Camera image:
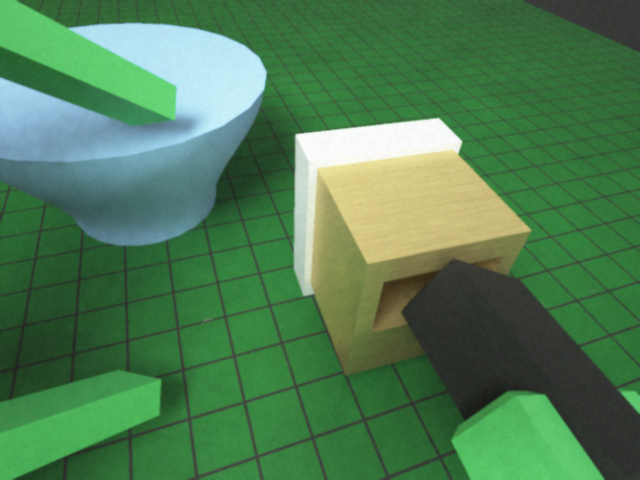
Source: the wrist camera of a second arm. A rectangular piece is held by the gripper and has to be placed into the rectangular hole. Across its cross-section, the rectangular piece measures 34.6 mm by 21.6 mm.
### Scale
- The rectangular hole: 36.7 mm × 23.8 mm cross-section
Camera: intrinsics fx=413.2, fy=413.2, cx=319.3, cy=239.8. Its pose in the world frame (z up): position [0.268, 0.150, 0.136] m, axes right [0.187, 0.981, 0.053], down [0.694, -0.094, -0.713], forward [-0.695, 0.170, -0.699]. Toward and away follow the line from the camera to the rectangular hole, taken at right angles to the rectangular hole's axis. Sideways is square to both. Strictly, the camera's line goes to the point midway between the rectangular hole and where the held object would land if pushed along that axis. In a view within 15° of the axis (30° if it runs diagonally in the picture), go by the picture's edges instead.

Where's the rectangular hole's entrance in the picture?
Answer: [435, 295]
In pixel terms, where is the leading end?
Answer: [460, 291]
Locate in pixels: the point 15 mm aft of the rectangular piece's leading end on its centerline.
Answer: [491, 333]
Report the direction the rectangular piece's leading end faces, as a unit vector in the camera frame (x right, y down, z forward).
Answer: [-0.34, -0.67, 0.66]
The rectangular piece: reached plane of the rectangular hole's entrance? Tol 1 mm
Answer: Yes
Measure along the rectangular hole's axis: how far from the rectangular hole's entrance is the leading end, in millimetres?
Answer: 0.9 mm
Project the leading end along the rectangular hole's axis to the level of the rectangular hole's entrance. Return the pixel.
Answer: [458, 289]
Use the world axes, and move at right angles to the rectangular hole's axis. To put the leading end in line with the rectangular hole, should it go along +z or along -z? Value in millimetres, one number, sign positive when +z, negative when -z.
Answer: -0.4
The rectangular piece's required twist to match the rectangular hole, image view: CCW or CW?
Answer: CCW
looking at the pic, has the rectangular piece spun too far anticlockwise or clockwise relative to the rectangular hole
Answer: clockwise
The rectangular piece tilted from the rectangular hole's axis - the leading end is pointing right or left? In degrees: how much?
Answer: 2° left
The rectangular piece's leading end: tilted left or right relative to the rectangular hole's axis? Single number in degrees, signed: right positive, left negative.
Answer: -2
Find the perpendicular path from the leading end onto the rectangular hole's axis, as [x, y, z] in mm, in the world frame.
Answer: [0.9, -7.8, -0.4]
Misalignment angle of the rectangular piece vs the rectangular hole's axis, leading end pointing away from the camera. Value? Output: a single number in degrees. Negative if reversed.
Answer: -1
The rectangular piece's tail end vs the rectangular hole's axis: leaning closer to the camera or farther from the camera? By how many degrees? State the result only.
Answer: 1° farther
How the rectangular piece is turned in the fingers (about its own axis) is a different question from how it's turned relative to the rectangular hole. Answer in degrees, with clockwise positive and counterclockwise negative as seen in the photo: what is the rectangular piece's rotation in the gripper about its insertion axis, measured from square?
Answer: +3°
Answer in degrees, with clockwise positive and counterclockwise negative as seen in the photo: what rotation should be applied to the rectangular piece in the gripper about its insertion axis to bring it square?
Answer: -3°
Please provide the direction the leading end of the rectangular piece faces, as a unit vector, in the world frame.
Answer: [-0.99, -0.15, 0.00]
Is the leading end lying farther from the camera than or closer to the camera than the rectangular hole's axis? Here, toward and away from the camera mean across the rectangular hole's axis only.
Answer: Farther
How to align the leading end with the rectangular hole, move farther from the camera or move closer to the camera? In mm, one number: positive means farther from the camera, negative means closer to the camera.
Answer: -4.0
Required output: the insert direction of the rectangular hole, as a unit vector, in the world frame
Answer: [-0.99, -0.11, 0.00]
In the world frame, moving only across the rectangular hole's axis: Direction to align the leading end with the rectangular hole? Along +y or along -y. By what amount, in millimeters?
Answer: 7.8 mm -y
